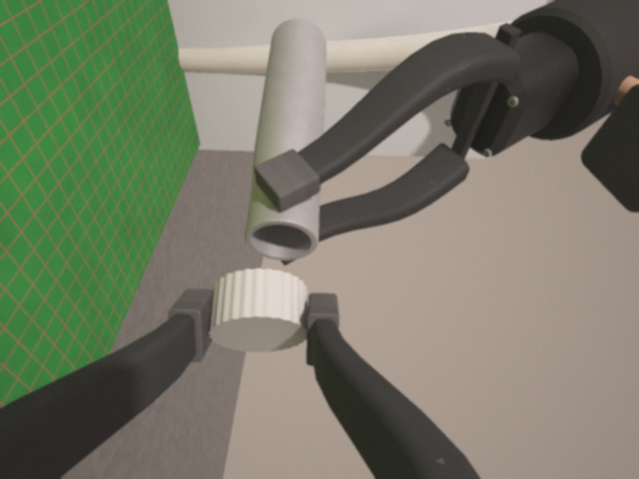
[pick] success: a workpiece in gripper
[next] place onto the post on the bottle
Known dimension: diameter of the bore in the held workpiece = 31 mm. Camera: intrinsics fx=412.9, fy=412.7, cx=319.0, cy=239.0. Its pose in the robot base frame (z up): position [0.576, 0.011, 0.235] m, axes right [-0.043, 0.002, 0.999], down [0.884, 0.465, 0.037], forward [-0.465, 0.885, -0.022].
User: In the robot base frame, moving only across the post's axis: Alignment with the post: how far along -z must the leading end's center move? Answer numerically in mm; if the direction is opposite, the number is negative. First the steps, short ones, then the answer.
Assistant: Move right ≈ 6.0 mm, along [0.00, 0.14, 0.99]
Move farther from the camera ≈ 2.2 mm, along [0.11, 0.98, -0.14]
z: 6.0 × 0.99 + 2.2 × -0.14 = 5.6 mm
Answer: -5.6
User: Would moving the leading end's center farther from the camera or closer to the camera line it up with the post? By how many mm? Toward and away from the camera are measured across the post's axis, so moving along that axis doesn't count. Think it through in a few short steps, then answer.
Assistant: Leading end at (261, 291), post at (281, 242)
Gap along the axis ≈ 24.2 mm
Pushed straight on, it lands at (267, 237)
Its miss has a component of 3.0 px closer to the camera
Scale that way ≈ 1.34 px/mm
Offset = 3.0 / 1.34 = 2.2 mm
Answer: 2.2 mm farther
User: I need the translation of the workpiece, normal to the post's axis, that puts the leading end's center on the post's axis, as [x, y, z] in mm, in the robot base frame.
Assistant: [0.2, 3.1, 5.6]
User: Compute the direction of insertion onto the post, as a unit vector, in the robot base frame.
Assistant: [-0.99, 0.11, -0.02]
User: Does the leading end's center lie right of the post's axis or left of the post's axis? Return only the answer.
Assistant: Left
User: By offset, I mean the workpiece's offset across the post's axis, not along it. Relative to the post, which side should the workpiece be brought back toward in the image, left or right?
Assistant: Right
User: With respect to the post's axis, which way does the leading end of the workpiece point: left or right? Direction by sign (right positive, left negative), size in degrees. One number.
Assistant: -4
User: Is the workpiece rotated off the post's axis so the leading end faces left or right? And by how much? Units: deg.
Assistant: 4° left
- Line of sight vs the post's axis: 57°
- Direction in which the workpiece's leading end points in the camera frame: [-0.04, -0.83, 0.55]
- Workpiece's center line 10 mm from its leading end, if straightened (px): (258, 316)
